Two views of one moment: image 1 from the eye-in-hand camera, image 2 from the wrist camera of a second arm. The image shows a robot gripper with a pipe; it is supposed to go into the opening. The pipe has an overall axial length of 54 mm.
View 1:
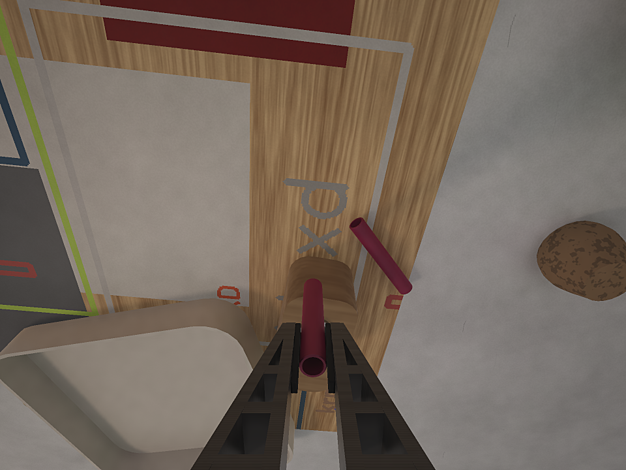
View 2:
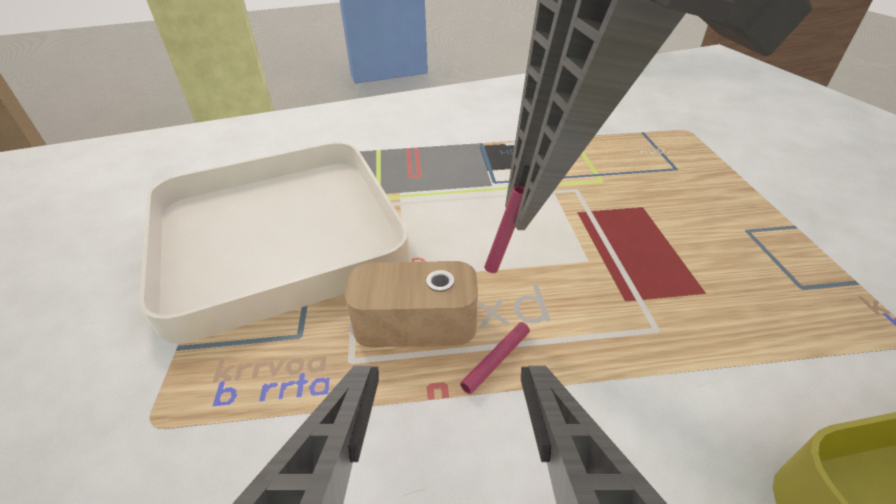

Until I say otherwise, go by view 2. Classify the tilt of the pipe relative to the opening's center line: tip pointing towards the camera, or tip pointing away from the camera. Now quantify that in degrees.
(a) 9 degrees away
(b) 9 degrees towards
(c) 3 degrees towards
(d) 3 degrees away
c

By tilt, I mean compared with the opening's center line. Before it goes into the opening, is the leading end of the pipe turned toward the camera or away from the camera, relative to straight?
toward

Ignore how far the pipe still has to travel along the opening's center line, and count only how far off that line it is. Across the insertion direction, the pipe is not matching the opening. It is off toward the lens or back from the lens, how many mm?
Back from the lens, 8.9 mm.

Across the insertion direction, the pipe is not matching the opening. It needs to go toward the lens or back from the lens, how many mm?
Toward the lens, 8.9 mm.

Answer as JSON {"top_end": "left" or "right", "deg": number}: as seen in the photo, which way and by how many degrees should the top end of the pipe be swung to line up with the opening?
{"top_end": "left", "deg": 14}

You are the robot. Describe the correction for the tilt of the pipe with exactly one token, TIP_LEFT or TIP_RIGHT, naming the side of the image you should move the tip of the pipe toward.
TIP_RIGHT

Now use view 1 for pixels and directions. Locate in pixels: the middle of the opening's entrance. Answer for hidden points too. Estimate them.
[315, 331]

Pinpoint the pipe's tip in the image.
[312, 286]

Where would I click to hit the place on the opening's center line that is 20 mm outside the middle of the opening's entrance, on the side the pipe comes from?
[315, 364]

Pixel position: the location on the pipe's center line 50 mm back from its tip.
[312, 357]

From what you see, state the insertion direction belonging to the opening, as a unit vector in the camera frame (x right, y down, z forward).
[0.01, -0.53, 0.85]

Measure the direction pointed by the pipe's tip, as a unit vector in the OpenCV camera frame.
[0.00, -0.30, 0.95]

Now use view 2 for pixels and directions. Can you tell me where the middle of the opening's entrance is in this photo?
[440, 279]

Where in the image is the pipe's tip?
[491, 268]

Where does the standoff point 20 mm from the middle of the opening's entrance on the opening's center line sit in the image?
[439, 253]

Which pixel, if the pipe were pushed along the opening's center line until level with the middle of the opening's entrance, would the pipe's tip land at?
[491, 269]

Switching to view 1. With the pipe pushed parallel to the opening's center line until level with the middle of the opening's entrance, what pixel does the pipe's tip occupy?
[313, 285]

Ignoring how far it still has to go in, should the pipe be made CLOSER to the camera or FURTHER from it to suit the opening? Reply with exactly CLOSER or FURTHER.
FURTHER

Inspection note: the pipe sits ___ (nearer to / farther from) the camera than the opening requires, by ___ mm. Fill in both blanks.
Nearer to, 30.6 mm
